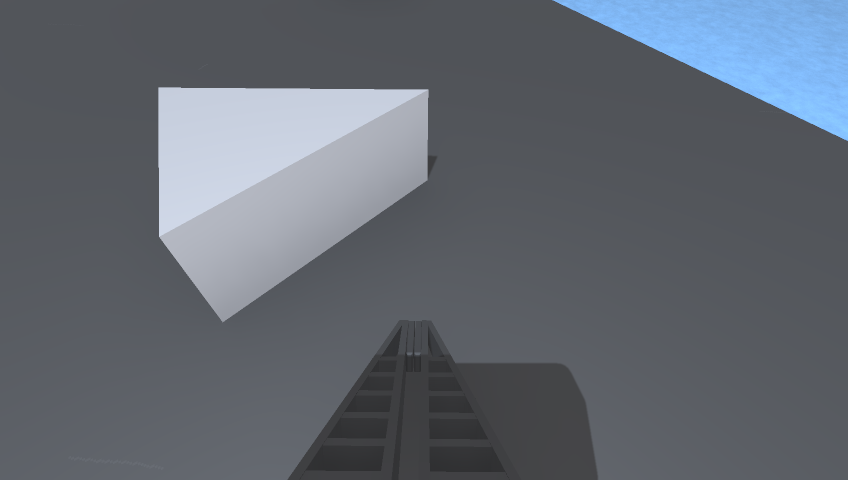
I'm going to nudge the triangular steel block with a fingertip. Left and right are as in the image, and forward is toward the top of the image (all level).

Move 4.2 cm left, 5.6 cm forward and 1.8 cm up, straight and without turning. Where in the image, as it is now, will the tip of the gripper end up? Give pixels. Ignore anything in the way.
[299, 160]

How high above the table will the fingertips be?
2.8 cm

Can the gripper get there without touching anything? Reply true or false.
false
